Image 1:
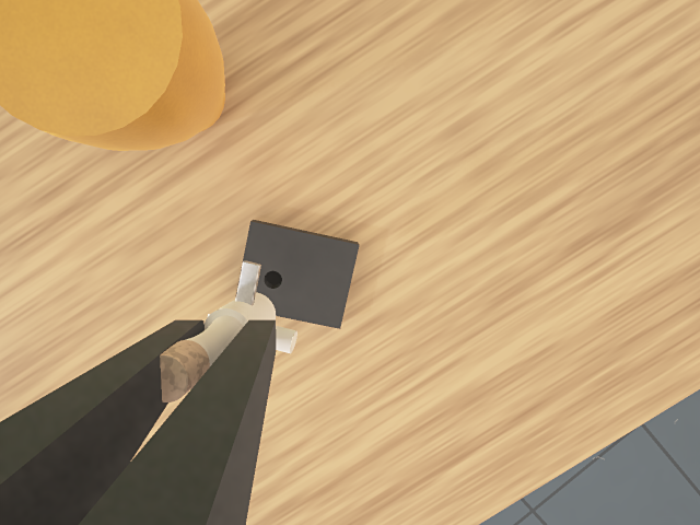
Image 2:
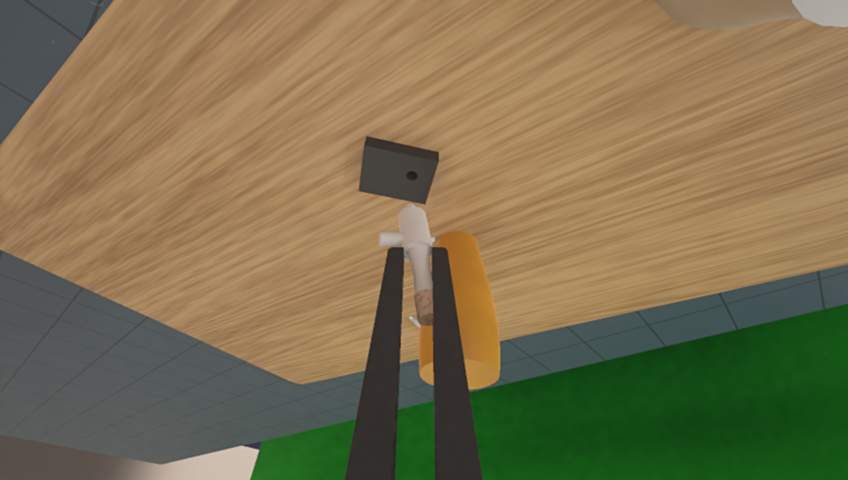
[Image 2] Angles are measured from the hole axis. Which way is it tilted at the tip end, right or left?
left
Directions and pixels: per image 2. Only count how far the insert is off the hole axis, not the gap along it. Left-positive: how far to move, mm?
0.7 mm
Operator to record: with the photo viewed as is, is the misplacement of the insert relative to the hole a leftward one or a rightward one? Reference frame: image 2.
Rightward
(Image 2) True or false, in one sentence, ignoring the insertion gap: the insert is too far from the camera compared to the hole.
False, it is not too far from the camera.
